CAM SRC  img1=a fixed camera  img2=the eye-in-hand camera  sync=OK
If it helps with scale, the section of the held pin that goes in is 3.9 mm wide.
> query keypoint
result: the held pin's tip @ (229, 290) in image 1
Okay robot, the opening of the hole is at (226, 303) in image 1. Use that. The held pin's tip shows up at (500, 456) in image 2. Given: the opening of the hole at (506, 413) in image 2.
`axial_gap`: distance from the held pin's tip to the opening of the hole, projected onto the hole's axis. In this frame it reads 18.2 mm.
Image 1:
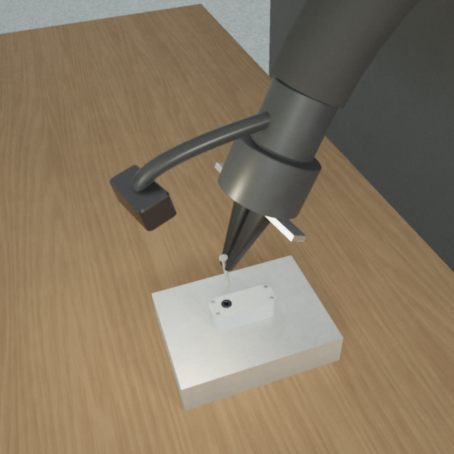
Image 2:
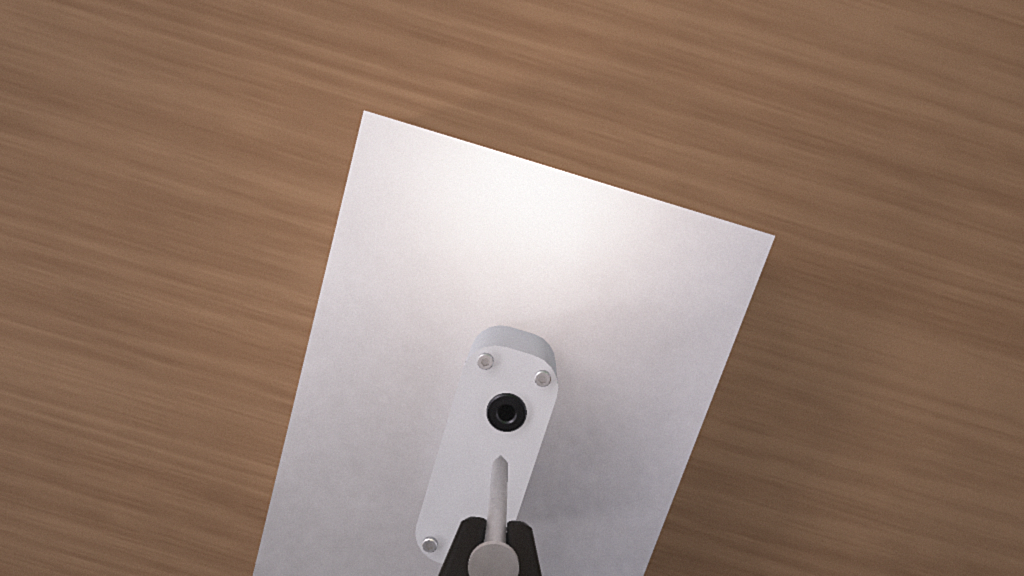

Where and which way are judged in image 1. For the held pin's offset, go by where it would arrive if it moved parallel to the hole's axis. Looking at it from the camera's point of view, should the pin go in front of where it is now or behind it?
front

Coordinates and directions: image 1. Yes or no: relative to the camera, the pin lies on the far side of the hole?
Yes

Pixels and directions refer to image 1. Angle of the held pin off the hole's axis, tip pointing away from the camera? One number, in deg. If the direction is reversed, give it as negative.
1
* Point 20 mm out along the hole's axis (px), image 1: (225, 290)
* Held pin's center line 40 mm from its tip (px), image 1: (224, 263)
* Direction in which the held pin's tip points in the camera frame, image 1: [0.12, 0.73, 0.67]
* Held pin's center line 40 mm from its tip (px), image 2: (495, 541)
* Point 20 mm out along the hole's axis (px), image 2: (502, 445)
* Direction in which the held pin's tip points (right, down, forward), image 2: [0.01, -0.10, 0.99]
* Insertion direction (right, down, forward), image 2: [0.04, -0.18, 0.98]
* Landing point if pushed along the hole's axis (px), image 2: (504, 426)
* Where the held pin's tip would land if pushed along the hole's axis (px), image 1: (229, 301)
